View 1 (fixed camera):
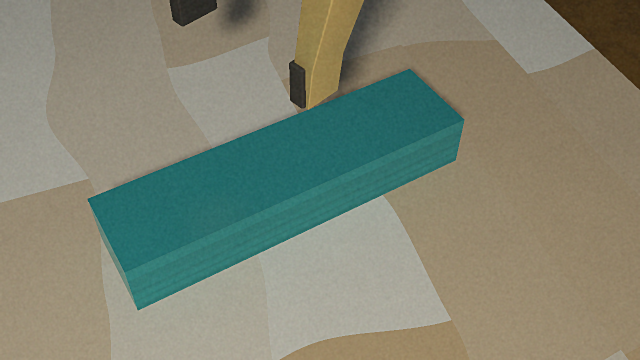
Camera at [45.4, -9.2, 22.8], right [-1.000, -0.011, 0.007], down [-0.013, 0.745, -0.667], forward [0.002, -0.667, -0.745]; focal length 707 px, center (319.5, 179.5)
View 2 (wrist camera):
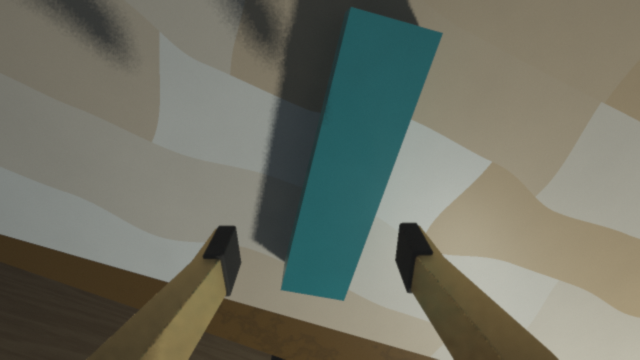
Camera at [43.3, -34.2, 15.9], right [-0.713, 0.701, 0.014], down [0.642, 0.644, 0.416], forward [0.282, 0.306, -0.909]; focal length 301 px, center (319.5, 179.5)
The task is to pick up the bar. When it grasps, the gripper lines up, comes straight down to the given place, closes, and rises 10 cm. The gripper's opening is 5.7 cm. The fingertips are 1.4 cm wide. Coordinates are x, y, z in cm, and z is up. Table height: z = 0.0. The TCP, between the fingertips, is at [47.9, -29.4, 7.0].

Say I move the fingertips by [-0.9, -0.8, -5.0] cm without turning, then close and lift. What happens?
A finger hits the bar on the way in.

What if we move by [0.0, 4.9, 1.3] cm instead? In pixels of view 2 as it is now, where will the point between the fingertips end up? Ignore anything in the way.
[410, 340]

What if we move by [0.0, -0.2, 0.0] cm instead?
[314, 240]

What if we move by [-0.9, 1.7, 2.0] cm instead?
[378, 297]

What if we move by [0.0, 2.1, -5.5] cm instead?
[344, 204]

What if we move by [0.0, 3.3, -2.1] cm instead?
[368, 256]

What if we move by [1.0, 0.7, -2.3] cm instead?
[312, 234]
